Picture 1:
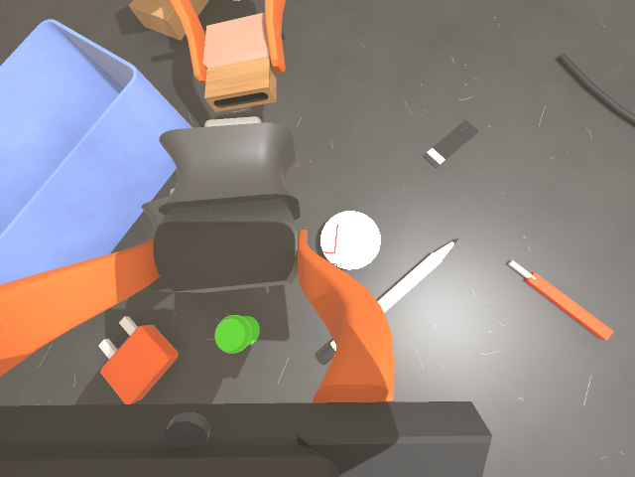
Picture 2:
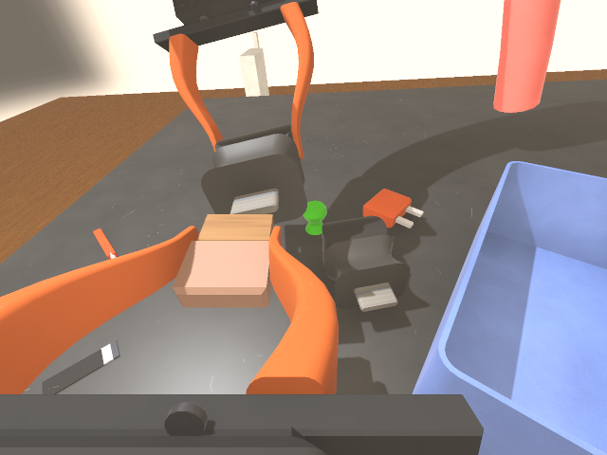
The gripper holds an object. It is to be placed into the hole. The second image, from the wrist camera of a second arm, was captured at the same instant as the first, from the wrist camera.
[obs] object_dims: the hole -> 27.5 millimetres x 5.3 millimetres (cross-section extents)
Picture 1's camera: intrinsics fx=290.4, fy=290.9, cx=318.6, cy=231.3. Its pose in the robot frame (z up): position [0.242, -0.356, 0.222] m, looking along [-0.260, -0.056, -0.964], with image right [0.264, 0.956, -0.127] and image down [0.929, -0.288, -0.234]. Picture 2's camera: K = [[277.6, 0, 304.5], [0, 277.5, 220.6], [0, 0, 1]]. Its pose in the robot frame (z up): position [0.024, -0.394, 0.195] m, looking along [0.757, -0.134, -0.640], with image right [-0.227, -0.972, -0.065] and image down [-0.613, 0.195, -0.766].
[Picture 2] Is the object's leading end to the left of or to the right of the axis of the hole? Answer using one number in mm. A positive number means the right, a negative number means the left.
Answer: 5

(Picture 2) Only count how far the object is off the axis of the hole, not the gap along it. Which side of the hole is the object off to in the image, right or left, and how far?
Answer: Right, 5 mm

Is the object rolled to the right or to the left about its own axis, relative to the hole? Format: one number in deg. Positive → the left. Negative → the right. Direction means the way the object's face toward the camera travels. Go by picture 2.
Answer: 12

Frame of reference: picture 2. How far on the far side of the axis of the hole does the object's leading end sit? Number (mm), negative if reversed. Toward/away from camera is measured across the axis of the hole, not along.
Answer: 1

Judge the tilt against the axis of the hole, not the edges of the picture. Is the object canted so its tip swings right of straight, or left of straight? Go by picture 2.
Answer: Right

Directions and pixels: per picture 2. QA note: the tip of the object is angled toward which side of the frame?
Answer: Right
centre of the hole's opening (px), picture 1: (240, 100)
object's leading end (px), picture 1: (233, 121)
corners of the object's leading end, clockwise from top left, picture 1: (205, 120), (258, 116), (260, 122), (208, 125)
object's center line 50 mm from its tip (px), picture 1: (237, 221)
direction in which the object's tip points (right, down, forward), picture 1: [-0.10, -0.97, 0.21]
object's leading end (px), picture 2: (253, 212)
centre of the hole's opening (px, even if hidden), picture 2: (241, 221)
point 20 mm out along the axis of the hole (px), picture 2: (247, 197)
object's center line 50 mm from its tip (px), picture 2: (260, 169)
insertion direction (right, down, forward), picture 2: [0.00, 0.67, -0.74]
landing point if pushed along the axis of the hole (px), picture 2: (251, 224)
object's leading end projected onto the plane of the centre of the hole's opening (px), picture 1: (234, 104)

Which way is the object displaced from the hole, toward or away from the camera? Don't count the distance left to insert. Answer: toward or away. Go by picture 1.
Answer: away

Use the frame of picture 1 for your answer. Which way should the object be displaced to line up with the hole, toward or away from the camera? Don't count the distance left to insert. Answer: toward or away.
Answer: toward

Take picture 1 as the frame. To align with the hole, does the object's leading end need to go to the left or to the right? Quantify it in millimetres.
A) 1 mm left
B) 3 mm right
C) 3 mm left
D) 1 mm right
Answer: B

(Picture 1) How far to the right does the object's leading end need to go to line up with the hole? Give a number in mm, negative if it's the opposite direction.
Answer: 3
